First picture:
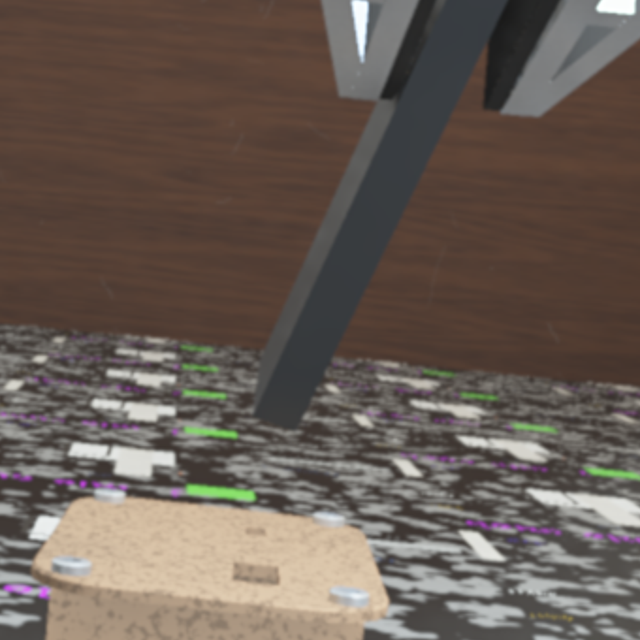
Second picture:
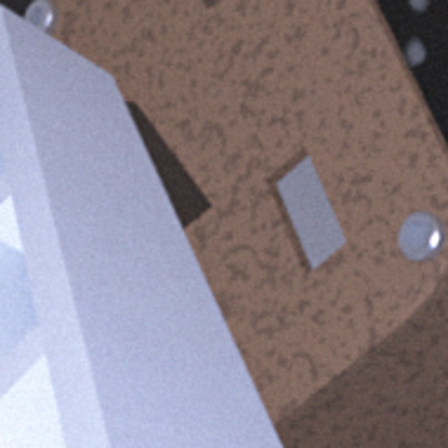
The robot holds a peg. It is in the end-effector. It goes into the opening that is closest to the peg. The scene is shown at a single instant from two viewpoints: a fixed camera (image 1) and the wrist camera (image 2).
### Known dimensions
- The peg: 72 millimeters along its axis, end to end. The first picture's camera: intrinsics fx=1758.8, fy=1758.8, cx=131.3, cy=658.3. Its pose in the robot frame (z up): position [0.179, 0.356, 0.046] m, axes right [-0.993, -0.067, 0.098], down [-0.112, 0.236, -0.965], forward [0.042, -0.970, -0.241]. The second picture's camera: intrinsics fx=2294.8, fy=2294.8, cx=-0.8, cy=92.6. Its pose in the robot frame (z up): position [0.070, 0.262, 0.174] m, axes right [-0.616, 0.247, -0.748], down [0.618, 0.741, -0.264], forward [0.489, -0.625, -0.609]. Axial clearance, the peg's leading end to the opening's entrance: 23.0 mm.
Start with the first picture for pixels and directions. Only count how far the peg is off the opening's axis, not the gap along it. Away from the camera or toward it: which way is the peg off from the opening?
toward
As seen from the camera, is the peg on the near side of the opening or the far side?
near
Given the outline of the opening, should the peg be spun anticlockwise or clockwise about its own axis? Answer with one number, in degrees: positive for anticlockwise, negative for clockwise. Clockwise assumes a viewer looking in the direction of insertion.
-3
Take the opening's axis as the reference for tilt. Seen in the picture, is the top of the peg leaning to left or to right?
right
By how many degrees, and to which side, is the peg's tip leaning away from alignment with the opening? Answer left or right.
16 degrees, left
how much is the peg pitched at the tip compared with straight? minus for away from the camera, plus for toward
-29°
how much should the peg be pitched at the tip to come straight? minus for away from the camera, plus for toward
+29°
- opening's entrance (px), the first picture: [256, 573]
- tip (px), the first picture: [276, 397]
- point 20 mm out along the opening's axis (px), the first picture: [274, 420]
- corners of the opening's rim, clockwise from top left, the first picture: [233, 562], [278, 566], [279, 585], [232, 580]
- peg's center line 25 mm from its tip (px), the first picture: [354, 231]
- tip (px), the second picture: [152, 172]
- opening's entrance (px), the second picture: [305, 210]
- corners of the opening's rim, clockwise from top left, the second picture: [265, 180], [304, 145], [346, 241], [305, 276]
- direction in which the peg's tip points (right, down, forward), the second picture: [0.35, 0.03, 0.94]
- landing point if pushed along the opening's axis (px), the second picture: [311, 226]
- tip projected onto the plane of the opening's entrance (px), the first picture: [255, 576]
